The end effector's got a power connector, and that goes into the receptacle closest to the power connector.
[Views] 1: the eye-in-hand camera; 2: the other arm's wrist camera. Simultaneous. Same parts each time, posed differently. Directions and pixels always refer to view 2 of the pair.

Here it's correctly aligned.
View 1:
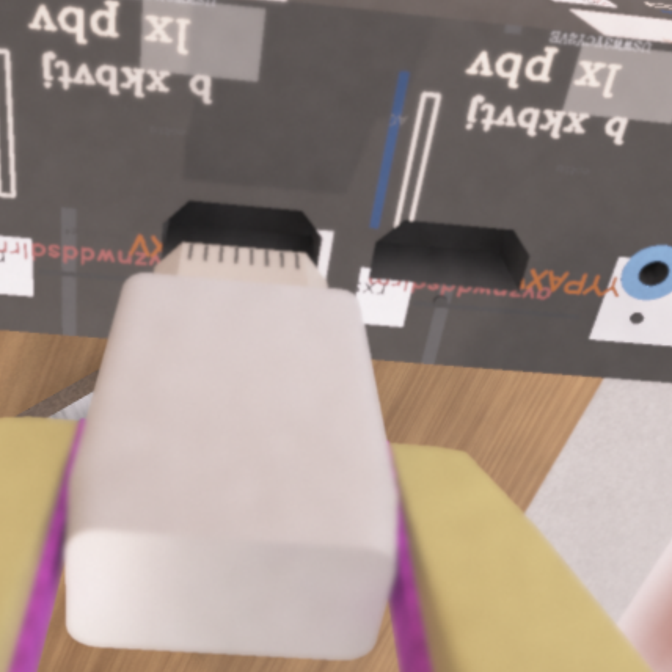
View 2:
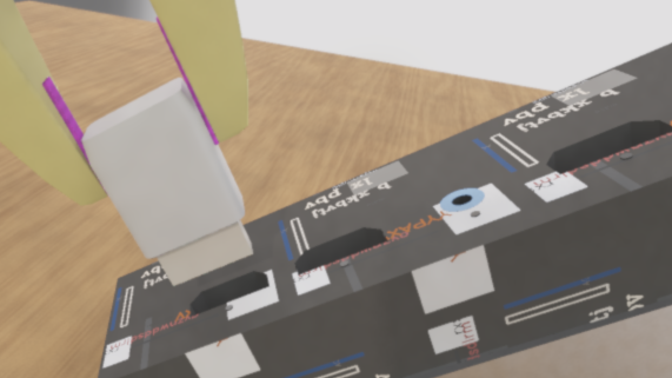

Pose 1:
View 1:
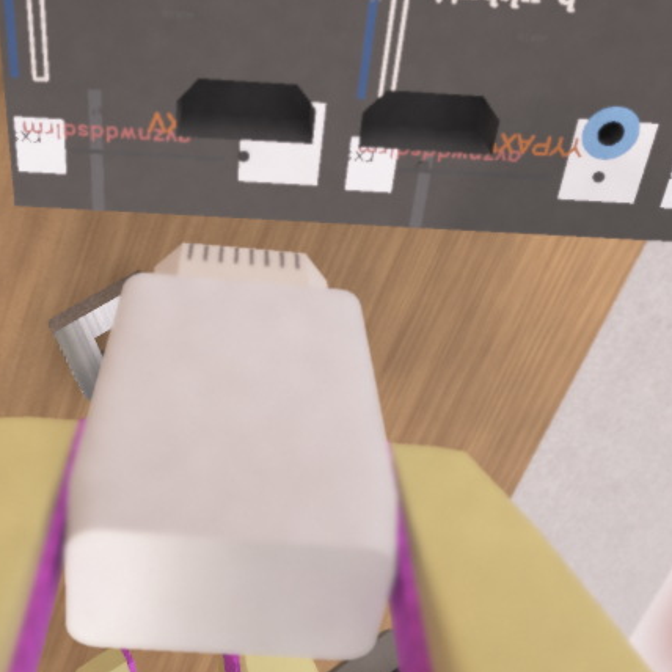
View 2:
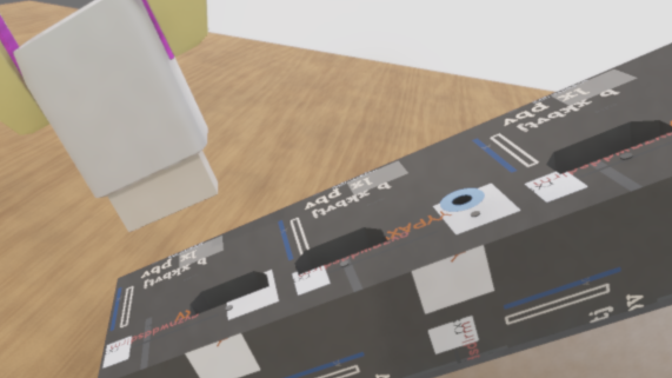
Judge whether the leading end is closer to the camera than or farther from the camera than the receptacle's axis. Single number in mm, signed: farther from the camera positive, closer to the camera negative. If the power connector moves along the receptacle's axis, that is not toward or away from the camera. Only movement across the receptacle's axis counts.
-9.7
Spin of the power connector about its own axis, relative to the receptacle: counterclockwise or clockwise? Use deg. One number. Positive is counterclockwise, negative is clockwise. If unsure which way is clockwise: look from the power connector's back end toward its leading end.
-2.3
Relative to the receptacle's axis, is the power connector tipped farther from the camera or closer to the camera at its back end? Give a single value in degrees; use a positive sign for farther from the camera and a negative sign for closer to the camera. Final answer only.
0.0
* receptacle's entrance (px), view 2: (228, 291)
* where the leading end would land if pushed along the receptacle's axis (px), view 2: (231, 312)

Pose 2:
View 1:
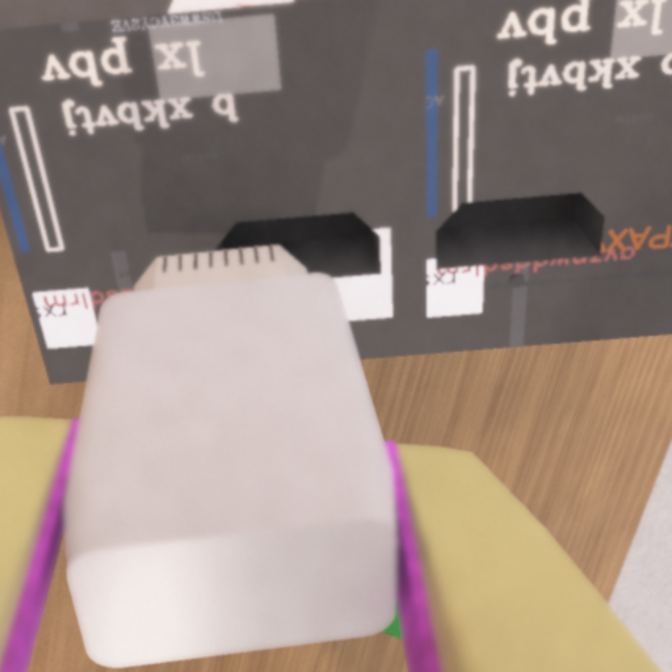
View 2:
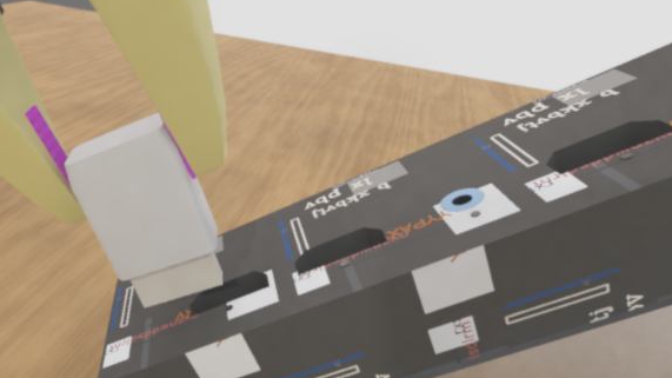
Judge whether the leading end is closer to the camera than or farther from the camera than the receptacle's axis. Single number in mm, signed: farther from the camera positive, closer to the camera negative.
2.5
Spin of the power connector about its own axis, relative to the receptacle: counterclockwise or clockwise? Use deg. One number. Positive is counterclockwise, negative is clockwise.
-1.8
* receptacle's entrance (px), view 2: (228, 291)
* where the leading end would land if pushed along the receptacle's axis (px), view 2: (194, 304)
